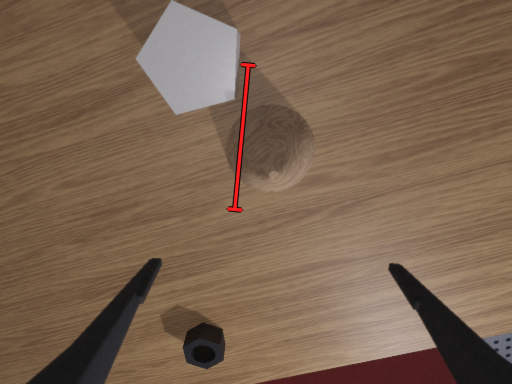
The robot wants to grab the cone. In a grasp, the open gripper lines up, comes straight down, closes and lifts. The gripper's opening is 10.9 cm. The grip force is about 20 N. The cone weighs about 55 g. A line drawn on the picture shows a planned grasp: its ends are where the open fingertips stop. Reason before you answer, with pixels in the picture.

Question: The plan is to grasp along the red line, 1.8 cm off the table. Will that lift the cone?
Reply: Open fingertips: [234, 209] and [248, 65]
Way in: clear.
The fingers overlap it by 0.9 cm from their tips.
They only catch its edge, so the first finger pushes it aside.
Answer: No.
